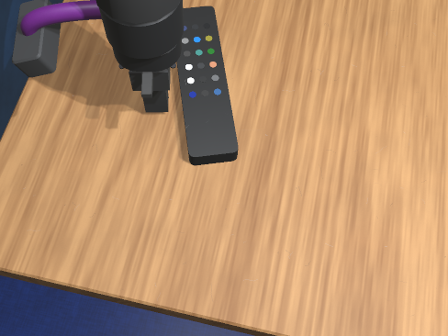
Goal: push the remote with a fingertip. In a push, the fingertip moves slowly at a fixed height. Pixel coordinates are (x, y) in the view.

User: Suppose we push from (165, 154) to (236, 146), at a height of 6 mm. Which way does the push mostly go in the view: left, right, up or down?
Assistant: right

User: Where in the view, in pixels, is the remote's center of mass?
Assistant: (202, 81)

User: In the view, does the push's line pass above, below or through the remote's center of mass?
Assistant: Below it

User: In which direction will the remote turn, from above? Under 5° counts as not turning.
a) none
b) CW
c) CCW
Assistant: c
